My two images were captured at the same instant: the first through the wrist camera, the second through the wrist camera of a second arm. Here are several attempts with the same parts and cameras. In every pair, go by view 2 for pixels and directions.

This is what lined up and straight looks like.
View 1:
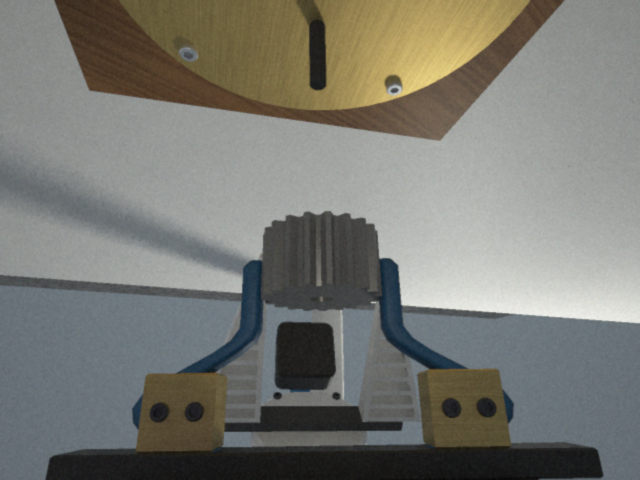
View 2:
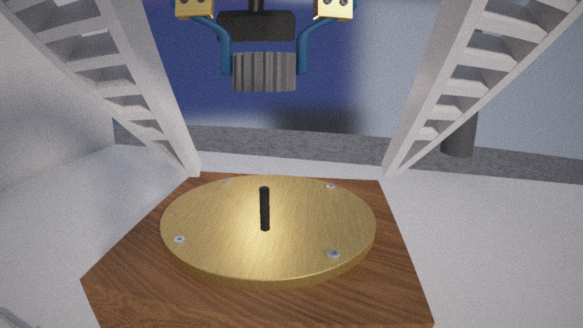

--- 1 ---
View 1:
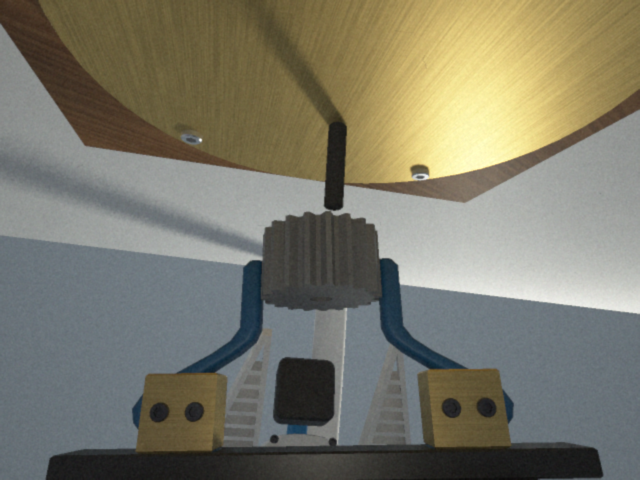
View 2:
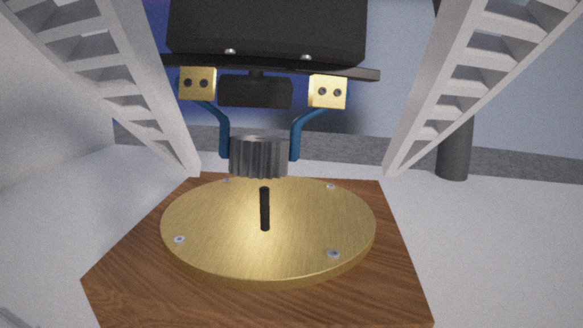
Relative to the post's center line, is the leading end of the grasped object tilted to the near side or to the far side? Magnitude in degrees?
near side, 7°

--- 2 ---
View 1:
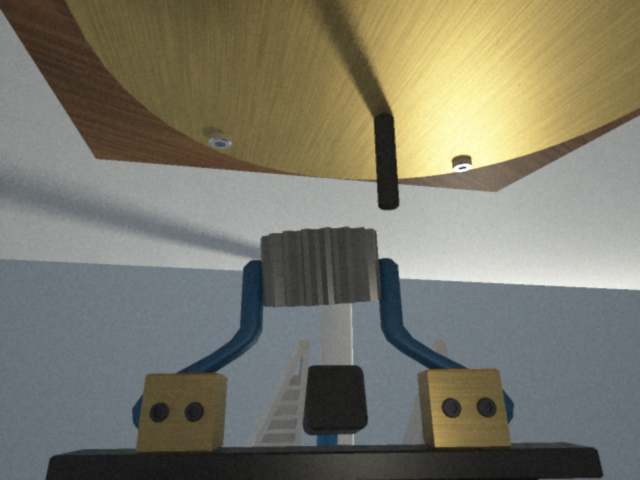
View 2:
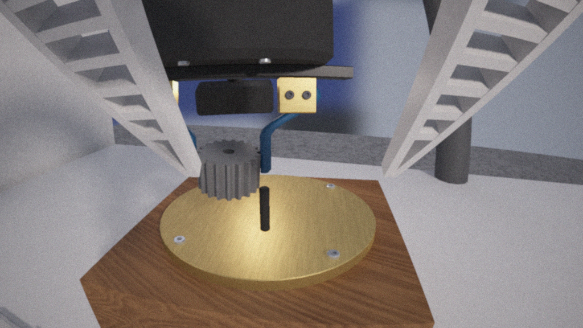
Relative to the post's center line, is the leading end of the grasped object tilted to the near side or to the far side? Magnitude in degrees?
far side, 8°

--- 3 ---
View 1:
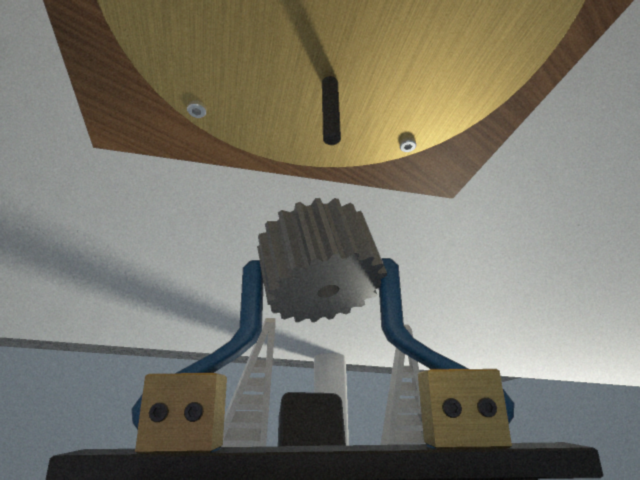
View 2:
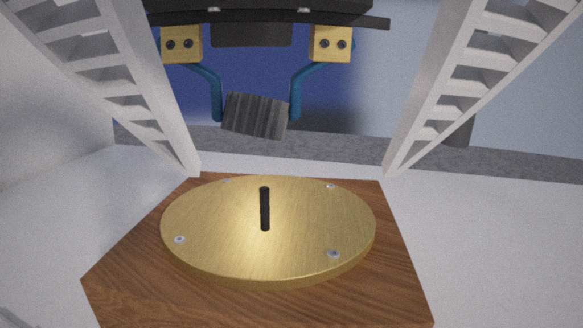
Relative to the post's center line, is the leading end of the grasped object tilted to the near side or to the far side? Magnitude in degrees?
near side, 10°

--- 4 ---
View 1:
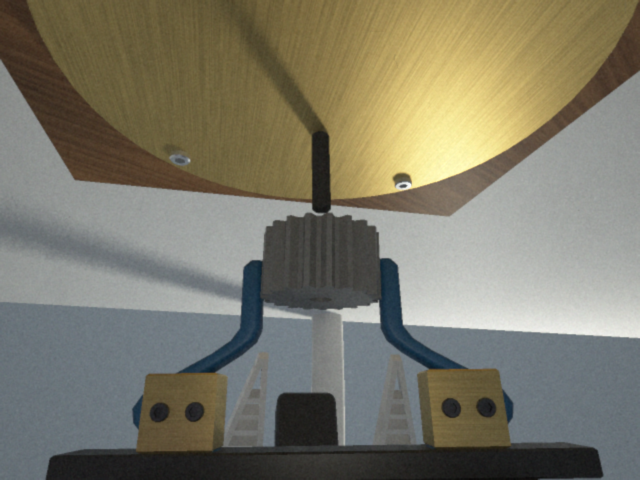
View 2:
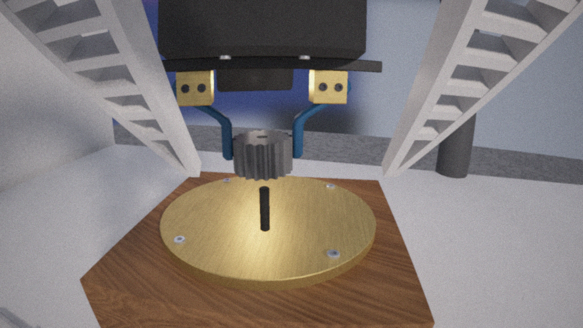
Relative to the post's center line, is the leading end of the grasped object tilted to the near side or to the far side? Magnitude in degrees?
far side, 2°

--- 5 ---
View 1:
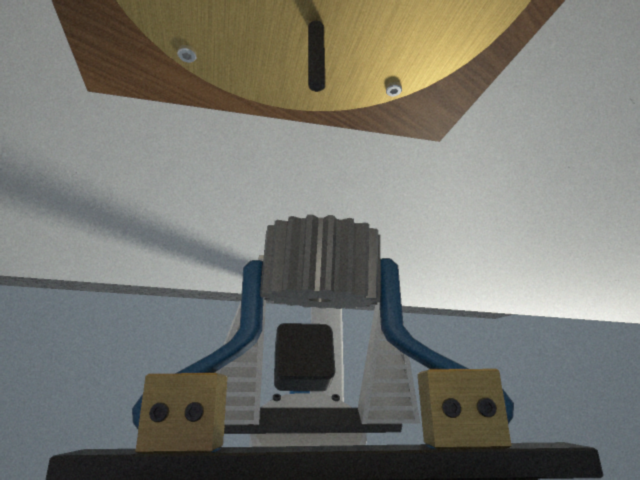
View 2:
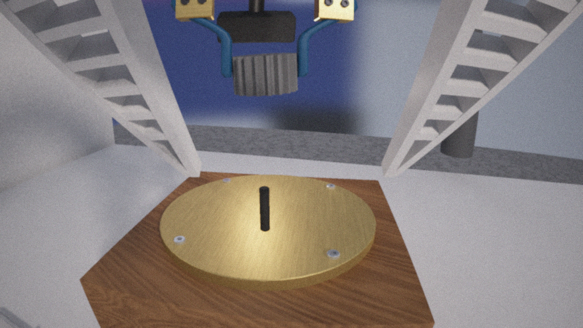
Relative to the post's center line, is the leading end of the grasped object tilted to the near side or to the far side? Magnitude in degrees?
far side, 4°
